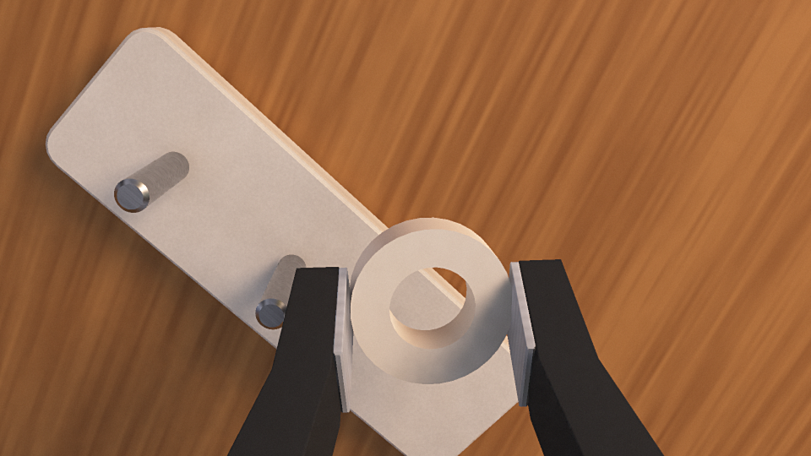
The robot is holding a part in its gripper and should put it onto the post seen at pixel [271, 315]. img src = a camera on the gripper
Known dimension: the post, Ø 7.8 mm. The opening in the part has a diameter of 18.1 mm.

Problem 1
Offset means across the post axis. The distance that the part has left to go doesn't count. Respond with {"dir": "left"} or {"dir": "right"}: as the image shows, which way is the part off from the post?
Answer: {"dir": "right"}
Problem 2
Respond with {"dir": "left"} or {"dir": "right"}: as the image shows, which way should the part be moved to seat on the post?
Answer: {"dir": "left"}
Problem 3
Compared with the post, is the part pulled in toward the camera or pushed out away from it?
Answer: Pulled in
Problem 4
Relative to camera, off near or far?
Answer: Near
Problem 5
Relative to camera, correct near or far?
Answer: Far
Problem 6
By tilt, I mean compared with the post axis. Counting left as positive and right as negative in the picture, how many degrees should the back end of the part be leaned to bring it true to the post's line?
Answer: 4.8°
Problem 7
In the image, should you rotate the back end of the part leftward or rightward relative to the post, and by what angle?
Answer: Leftward, 4.8°
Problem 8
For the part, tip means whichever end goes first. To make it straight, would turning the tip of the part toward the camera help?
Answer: Yes
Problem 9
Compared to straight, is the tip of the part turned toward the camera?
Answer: No
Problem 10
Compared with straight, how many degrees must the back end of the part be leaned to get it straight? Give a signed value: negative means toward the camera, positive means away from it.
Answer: +3.5°
